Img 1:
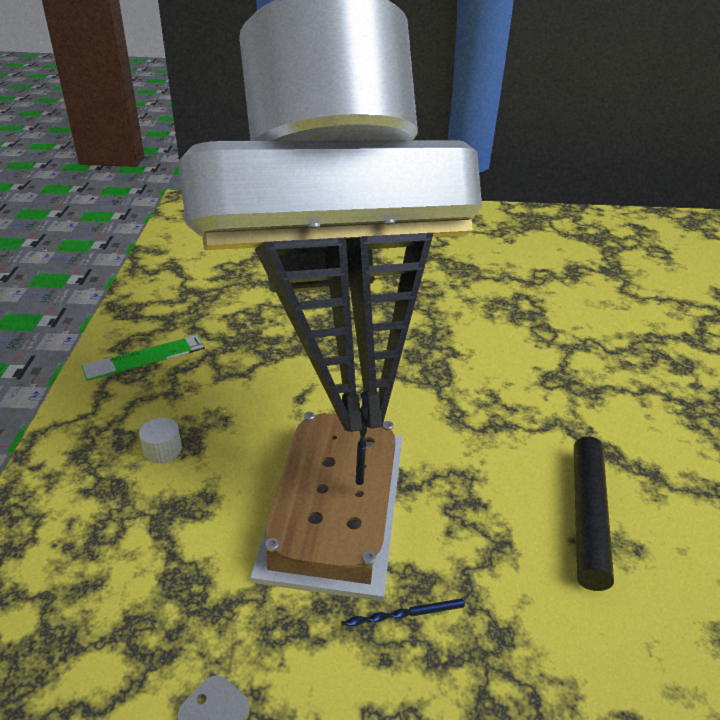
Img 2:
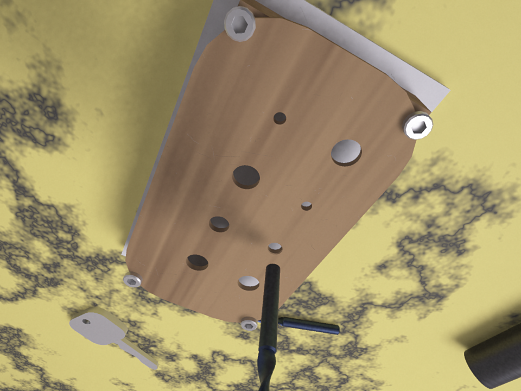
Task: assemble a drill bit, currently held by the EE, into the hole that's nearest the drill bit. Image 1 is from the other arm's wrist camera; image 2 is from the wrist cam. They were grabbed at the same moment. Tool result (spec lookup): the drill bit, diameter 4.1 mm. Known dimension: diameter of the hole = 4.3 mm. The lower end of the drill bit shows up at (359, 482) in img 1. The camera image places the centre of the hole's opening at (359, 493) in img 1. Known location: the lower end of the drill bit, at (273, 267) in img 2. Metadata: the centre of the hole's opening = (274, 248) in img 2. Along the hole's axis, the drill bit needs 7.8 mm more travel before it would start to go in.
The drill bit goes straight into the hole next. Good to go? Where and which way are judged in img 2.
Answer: Yes. It's lined up and straight, so push it straight in.

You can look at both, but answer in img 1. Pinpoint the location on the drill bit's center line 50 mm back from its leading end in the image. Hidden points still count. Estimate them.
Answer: (364, 405)

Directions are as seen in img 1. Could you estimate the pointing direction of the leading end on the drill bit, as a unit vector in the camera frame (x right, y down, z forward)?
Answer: [-0.04, 0.80, 0.60]

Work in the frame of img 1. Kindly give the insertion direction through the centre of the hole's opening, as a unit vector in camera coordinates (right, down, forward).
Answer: [-0.04, 0.80, 0.60]

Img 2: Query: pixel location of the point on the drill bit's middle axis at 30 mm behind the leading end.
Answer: (265, 374)

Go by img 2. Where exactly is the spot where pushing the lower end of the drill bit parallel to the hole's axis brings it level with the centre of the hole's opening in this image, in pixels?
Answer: (274, 248)

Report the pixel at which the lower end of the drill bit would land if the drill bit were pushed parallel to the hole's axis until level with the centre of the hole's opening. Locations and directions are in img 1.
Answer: (358, 493)

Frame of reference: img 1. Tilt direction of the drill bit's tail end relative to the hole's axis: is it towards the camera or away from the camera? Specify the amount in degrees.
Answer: 0°
